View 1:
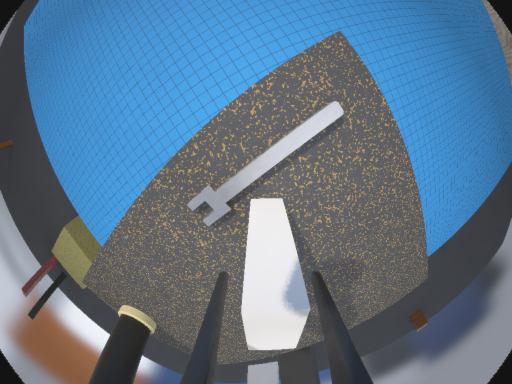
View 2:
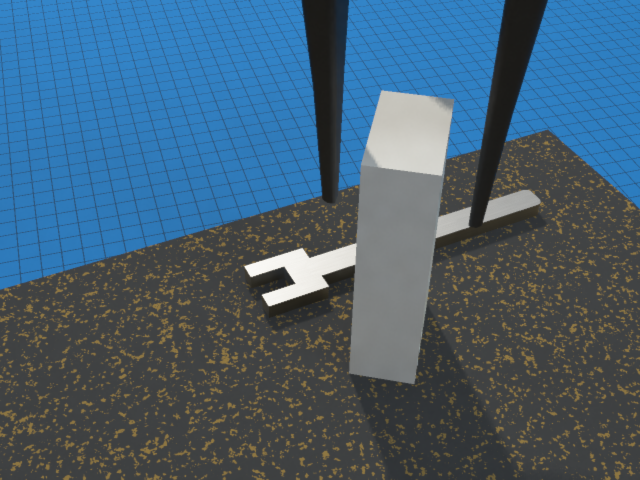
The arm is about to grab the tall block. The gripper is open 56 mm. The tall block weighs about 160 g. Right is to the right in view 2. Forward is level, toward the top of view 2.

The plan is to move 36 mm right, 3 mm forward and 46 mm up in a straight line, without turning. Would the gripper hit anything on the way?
Yes.
